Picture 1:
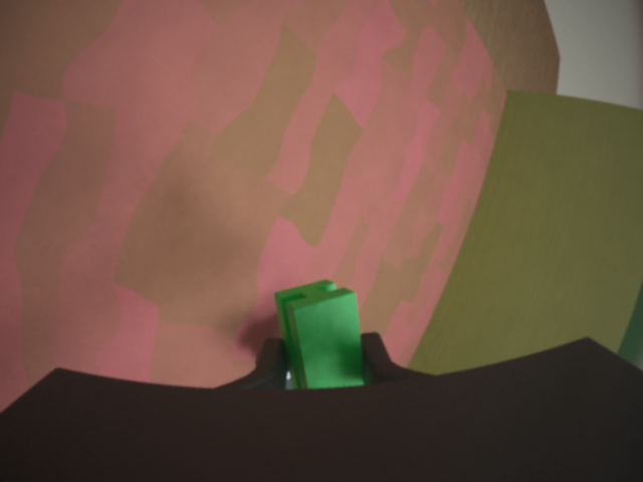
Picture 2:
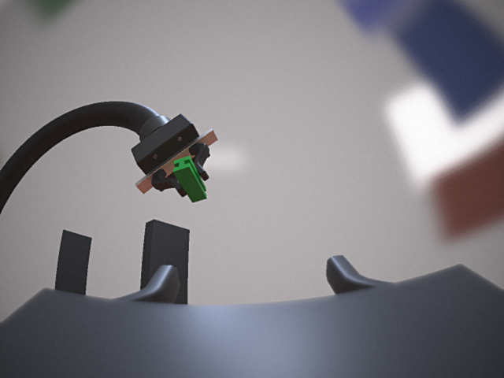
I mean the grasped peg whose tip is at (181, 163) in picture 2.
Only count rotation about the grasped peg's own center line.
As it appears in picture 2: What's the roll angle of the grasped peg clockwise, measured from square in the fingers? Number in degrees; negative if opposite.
24

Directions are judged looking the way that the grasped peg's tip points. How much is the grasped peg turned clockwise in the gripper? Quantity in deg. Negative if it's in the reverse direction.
-24

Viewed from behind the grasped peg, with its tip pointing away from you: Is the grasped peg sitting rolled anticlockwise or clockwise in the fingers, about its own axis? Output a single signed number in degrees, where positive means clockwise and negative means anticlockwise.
-24
